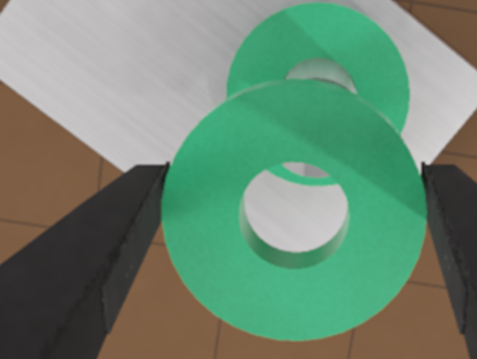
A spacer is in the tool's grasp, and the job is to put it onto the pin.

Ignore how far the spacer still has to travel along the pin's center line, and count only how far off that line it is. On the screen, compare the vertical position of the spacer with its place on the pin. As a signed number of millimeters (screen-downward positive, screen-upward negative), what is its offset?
+12 mm
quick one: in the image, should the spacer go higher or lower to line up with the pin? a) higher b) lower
a
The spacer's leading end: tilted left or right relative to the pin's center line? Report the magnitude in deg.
0°
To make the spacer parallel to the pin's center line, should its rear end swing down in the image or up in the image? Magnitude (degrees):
0°
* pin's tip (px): [316, 128]
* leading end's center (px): [296, 202]
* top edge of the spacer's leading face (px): [295, 78]
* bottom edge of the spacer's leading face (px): [296, 318]
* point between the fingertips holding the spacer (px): [295, 179]
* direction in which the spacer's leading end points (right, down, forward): [0.00, -0.21, 0.98]
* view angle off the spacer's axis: 14°
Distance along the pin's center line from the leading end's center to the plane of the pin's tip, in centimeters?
Unclear when looking along the axis: about 0 to 1.3 cm. A side view would help.
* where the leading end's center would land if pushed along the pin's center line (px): [296, 199]
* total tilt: 0°
